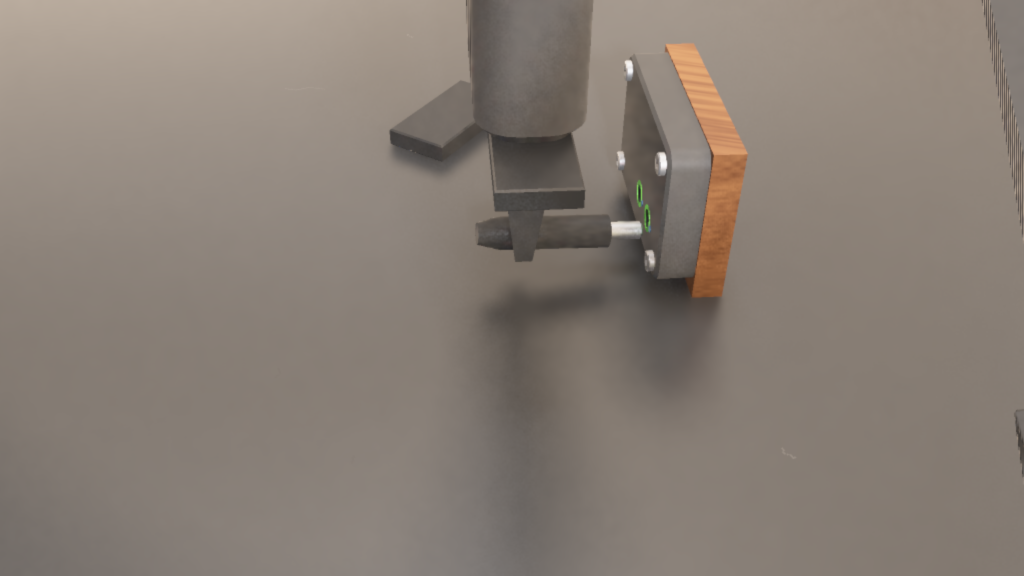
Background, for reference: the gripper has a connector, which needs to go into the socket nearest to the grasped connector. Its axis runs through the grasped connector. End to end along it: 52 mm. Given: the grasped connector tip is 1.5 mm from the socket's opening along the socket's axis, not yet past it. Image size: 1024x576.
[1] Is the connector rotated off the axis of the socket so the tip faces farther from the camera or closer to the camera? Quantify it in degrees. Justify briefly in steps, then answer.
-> If it were straight, the connector would be seen about 79° from end-on
It's seen about 72° from end-on
Its rear end leans 79 - 72 = 7° closer to the camera, so its tip points farther from the camera
=> 7° farther
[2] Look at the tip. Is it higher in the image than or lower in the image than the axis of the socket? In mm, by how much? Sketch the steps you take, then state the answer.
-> Tip at (641, 230), socket at (647, 218)
Gap along the axis ≈ 1.5 mm
Pushed straight in, it lands at (645, 229)
Its miss has a component of 11.6 px down in the image
Scale that way ≈ 3.22 px/mm
Offset = 11.6 / 3.22 = 3.6 mm
=> 3.6 mm lower
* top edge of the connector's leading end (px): (641, 223)
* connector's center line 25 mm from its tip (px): (563, 231)
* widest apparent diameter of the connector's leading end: 12 px
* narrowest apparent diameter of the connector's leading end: 4 px
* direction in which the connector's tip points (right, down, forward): [0.98, -0.03, 0.17]
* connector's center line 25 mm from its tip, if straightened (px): (561, 233)
